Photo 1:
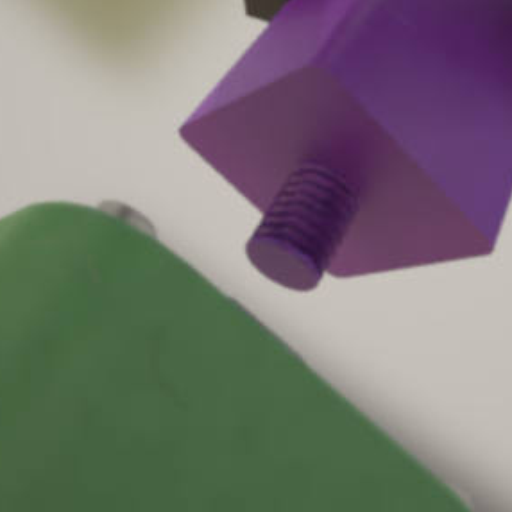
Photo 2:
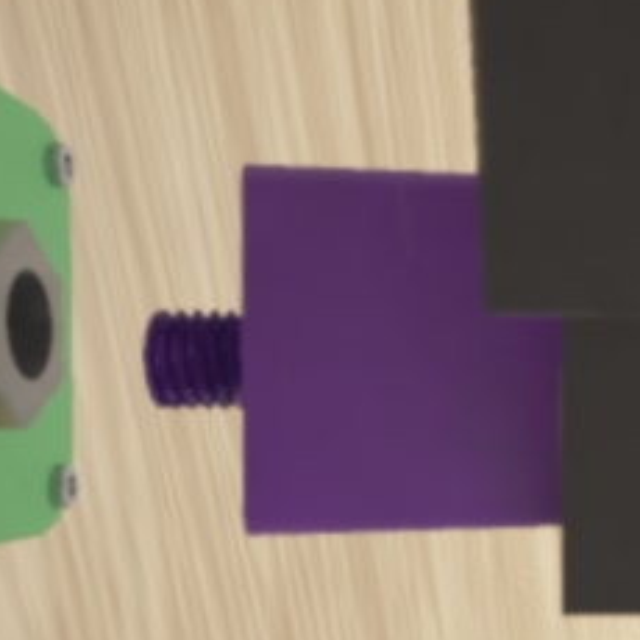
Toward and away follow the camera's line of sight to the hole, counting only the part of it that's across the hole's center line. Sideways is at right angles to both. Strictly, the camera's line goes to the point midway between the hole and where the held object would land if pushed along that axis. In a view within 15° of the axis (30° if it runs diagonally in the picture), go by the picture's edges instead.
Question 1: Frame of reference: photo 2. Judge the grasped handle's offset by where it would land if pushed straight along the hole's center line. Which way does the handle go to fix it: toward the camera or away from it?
Toward the camera, 2.8 mm.
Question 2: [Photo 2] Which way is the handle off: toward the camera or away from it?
Away from the camera, 2.8 mm.
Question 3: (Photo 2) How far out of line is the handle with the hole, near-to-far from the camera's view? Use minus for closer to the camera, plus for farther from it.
+2.8 mm
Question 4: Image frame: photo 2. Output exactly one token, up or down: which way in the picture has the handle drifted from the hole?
down
